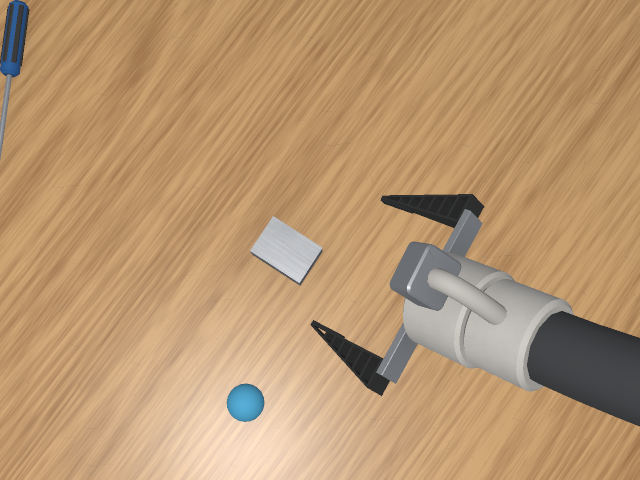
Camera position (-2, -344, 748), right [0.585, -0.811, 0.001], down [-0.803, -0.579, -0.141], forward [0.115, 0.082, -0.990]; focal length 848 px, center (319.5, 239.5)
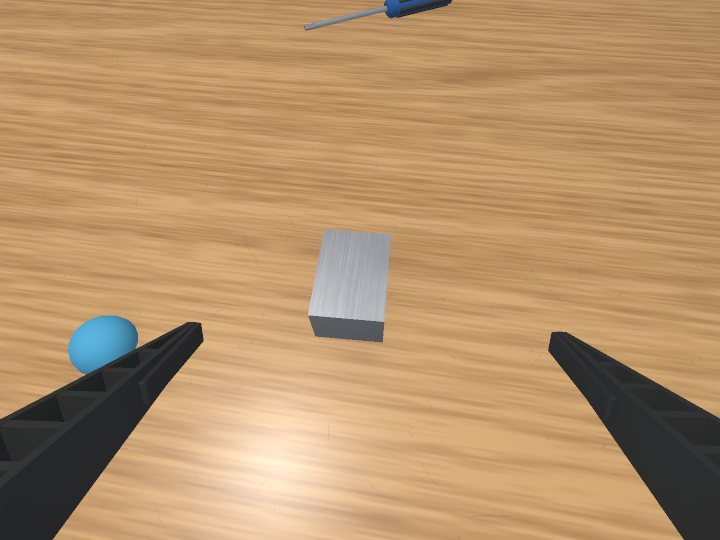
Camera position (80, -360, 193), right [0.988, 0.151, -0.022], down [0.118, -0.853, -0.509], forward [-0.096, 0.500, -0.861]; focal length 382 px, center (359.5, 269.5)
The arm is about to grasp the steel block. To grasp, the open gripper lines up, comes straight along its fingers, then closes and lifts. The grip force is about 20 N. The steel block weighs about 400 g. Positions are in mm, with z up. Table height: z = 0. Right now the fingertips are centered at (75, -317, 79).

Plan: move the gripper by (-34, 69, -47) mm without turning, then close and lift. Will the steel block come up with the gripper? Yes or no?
No
